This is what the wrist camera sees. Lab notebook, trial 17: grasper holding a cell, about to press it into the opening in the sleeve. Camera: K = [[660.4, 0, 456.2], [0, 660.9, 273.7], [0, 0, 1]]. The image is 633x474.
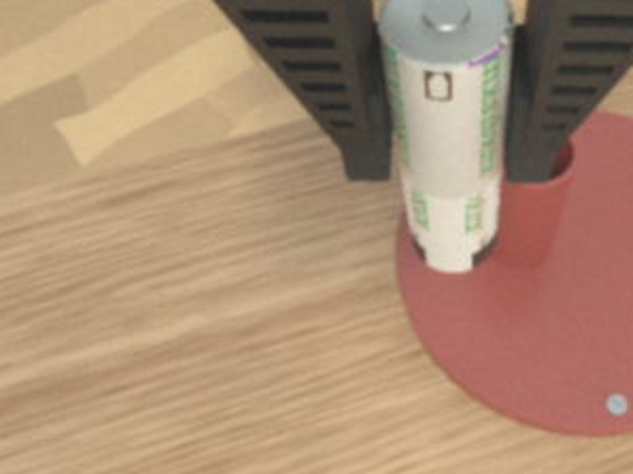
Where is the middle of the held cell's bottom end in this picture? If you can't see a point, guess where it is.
(453, 234)
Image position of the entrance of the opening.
(535, 150)
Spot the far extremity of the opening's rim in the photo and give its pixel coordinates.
(538, 120)
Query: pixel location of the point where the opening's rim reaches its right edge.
(574, 154)
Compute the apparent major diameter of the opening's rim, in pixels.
79 px
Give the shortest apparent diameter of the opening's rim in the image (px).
62 px
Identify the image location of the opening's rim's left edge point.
(496, 145)
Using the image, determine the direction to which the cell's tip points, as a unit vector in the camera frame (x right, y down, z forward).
[0.01, 0.42, 0.91]
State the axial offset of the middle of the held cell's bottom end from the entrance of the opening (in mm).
12.2 mm
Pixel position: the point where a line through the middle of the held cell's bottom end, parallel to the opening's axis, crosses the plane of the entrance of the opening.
(453, 258)
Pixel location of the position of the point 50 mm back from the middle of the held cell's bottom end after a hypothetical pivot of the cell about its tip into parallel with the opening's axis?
(457, 92)
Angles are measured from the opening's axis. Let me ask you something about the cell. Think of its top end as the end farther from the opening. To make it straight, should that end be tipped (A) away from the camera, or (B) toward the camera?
A
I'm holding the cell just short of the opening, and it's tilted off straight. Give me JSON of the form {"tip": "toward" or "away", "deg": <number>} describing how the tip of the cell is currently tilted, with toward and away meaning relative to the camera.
{"tip": "away", "deg": 3}
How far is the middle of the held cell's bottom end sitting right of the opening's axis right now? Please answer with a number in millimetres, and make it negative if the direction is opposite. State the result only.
-18.9
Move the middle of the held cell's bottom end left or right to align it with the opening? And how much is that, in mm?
right, 18.9 mm
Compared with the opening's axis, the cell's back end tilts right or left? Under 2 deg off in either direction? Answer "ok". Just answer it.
ok
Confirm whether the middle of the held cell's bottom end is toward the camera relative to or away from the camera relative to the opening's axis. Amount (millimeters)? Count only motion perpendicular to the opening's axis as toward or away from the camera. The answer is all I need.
toward, 39.3 mm
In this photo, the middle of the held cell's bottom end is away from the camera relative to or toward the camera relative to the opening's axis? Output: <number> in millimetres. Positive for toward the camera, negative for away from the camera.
+39.3
